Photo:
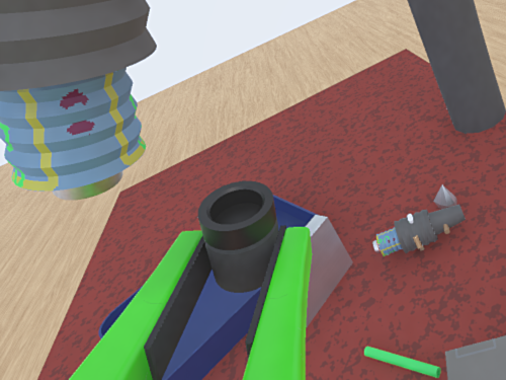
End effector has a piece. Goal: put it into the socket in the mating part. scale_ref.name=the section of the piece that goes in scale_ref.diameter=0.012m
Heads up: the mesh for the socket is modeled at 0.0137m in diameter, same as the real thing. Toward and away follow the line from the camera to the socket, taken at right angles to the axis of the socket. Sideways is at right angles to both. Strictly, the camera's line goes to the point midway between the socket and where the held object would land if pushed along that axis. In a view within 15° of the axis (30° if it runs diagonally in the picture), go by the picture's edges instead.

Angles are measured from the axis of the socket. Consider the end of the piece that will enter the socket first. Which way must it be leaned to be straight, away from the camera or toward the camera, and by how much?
Away from the camera, 4°
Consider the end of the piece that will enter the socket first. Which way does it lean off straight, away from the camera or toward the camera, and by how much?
Toward the camera, 4°
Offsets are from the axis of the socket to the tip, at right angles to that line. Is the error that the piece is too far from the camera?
No
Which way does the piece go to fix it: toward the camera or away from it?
Away from the camera, 9 mm.
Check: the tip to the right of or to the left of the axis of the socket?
left
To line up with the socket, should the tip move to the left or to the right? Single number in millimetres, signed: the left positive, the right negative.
-27
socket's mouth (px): (236, 204)
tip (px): (89, 183)
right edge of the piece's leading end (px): (122, 175)
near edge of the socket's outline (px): (243, 219)
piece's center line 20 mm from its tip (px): (65, 91)
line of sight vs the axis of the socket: 51 degrees
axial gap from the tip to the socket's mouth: 26 mm
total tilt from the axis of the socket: 6 degrees
